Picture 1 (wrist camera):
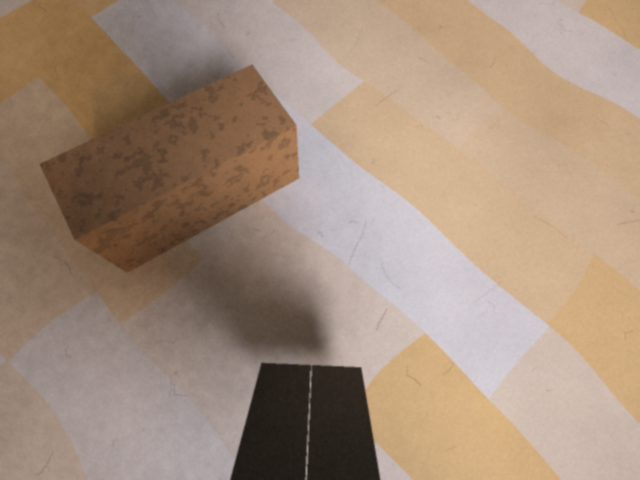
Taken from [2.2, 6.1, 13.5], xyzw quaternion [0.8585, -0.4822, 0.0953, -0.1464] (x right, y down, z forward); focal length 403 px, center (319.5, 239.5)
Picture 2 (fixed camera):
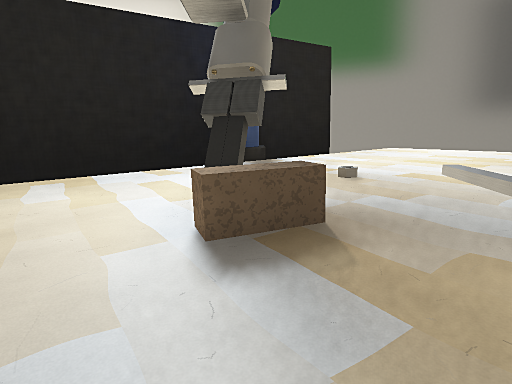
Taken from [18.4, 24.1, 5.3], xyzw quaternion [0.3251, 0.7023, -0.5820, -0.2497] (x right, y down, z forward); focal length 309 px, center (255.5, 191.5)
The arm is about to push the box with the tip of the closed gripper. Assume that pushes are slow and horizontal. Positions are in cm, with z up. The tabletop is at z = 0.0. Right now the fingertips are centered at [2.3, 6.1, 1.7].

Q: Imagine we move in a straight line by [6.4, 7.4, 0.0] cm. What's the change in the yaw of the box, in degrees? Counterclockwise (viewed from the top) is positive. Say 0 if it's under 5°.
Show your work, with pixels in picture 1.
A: The push goes from [310, 383] to [227, 103].
In picture 1, it goes mostly up.
The center of mass is at [187, 172].
The push's line passes right of the center of mass.
Pushing up, right of the center of mass, turns it counterclockwise.
Answer: 51

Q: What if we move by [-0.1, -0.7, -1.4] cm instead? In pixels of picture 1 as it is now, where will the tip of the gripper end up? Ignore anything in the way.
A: [328, 400]
